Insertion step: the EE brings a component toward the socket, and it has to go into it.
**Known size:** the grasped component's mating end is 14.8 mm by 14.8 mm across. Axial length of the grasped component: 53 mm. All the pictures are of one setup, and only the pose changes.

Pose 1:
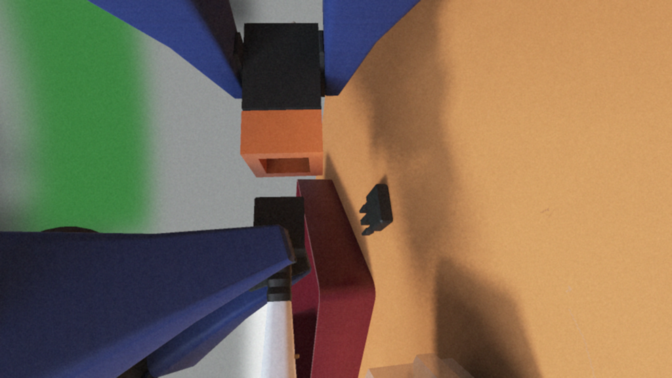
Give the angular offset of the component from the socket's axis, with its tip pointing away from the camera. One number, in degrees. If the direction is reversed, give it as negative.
7
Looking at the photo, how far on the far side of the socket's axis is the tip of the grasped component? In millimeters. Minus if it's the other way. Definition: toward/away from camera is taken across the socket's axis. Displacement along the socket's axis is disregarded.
0
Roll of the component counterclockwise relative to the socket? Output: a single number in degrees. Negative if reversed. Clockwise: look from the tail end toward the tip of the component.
-3
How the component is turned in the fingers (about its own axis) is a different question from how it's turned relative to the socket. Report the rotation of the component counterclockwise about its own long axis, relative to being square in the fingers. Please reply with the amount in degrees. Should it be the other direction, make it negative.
-12
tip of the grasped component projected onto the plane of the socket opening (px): (280, 166)

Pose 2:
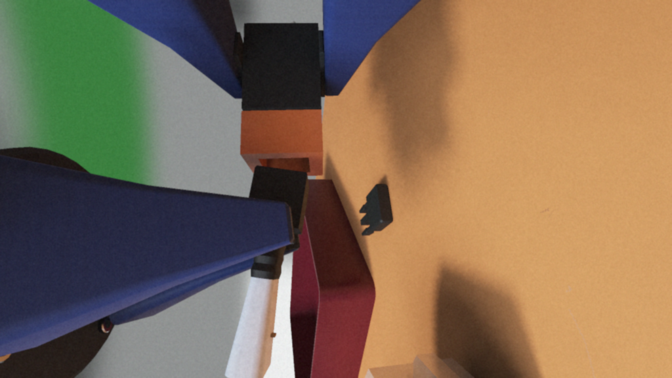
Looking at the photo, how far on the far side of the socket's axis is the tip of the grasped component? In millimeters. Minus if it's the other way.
-9
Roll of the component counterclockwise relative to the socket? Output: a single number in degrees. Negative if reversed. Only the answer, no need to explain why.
0
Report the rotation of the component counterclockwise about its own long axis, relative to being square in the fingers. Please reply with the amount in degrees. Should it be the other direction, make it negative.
0
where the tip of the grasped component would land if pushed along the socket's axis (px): (284, 156)

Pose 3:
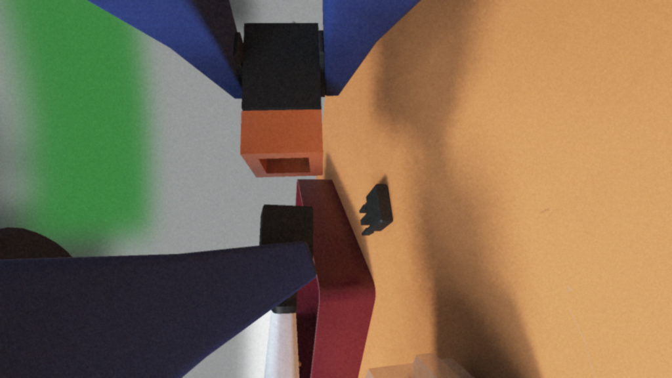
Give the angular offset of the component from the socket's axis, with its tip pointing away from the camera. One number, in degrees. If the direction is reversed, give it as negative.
1
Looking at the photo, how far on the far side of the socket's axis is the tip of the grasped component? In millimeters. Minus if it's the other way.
-2
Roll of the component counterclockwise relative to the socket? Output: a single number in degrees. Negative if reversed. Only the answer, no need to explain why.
-13
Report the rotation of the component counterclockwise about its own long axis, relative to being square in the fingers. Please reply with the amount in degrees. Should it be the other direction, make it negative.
0
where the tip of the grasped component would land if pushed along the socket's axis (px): (285, 164)

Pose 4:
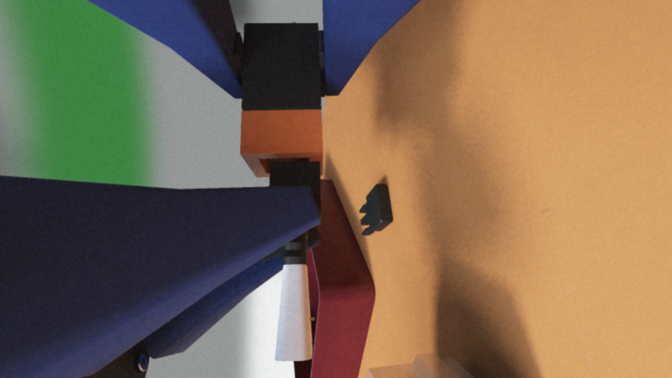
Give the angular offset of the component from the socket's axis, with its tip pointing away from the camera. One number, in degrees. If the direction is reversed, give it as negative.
4
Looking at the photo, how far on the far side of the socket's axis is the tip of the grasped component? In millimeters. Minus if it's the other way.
-5
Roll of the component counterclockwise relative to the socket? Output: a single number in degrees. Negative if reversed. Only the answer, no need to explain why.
-1
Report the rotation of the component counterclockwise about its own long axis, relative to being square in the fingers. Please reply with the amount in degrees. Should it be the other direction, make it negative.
0
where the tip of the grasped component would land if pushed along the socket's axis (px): (296, 161)

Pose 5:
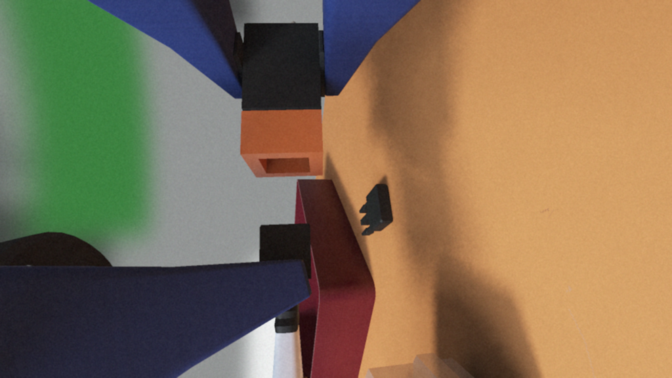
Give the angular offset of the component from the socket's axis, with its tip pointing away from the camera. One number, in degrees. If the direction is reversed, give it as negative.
-1
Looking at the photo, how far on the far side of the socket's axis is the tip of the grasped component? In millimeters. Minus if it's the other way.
0
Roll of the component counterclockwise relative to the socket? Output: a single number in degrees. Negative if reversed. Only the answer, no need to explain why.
-2
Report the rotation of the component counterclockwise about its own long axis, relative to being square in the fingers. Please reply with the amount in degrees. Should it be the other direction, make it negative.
2
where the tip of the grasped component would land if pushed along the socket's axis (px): (286, 166)

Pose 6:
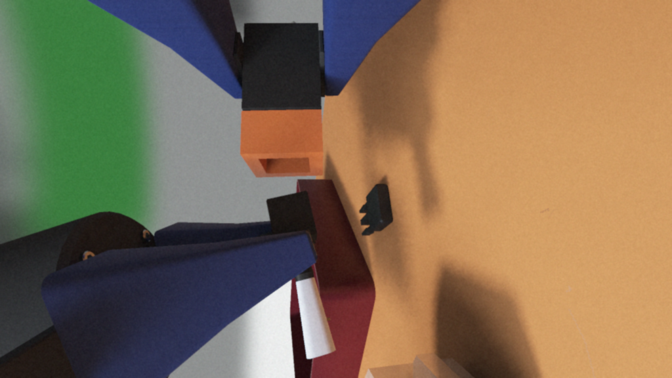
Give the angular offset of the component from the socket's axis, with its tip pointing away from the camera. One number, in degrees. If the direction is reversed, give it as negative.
5
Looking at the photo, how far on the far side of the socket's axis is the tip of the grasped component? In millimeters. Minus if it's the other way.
16
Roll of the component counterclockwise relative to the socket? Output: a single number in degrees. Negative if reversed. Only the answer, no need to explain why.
-2
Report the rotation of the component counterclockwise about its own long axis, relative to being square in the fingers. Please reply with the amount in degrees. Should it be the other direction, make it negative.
-4
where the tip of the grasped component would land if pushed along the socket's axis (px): (287, 179)
